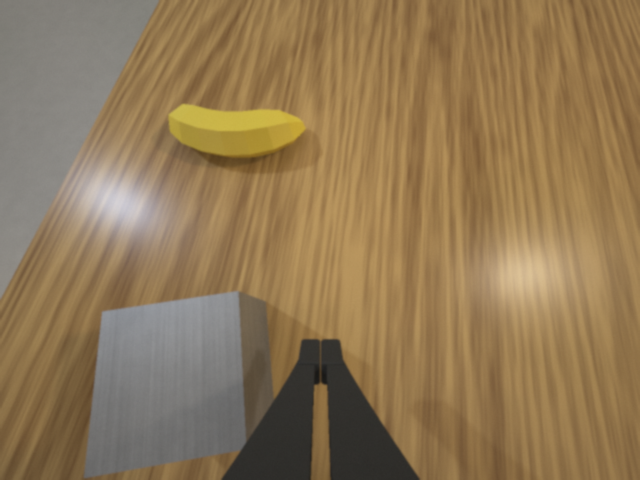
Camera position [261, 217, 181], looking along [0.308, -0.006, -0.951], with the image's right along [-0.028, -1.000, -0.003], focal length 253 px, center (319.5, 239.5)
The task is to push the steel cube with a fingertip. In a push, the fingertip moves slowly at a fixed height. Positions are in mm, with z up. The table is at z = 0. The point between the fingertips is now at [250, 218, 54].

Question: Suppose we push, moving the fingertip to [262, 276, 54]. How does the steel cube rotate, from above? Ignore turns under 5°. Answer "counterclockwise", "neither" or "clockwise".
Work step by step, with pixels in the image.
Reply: The push goes from [320, 348] to [196, 324].
In the image, it goes mostly left.
The center of mass is at [201, 363]. Projected to the push's height, it's at [178, 372].
The push's line passes above the center of mass.
Pushing left, above the center of mass, turns it counterclockwise.
Answer: counterclockwise

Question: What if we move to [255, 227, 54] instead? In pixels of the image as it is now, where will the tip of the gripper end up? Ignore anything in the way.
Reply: [301, 335]

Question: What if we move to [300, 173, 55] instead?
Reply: [404, 240]

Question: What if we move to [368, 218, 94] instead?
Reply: [313, 75]

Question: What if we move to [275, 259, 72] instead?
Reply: [222, 289]

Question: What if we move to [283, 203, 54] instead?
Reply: [347, 276]
